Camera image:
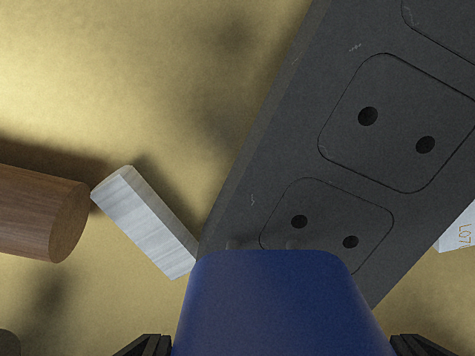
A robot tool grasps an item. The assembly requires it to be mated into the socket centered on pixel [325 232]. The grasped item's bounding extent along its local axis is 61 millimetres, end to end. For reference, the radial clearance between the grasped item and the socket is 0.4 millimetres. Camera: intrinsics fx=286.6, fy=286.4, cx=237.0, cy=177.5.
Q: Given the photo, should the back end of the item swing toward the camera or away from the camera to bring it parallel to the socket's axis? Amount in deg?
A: away, 5 degrees
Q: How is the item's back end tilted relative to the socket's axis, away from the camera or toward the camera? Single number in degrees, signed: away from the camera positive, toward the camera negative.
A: -5
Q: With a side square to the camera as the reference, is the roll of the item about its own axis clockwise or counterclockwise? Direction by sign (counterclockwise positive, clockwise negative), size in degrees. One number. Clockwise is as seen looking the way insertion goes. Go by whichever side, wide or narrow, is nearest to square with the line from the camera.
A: -9
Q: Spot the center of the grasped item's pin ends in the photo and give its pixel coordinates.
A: [262, 244]
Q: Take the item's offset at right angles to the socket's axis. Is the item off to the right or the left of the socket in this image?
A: The left
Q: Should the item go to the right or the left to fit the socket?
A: It should go to the right.
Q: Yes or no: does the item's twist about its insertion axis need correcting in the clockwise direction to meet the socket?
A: Yes
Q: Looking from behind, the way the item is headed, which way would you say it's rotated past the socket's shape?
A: Counterclockwise.
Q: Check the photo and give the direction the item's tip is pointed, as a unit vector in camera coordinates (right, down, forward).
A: [0.00, -0.33, 0.94]
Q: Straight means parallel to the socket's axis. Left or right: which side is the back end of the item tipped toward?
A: Right
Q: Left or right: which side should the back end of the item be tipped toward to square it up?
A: Left
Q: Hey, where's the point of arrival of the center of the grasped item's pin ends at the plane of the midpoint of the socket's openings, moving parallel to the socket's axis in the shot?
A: [262, 243]
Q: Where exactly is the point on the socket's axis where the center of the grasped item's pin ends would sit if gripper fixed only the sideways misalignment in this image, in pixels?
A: [325, 232]
